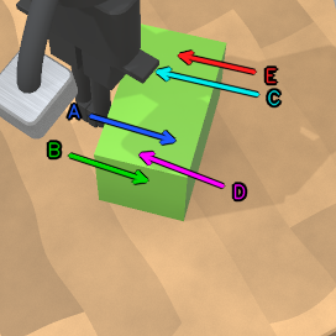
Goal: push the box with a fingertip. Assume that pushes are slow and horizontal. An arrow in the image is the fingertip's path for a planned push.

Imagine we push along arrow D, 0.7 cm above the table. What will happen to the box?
It slides, and turns clockwise by about 40° (seen from above).
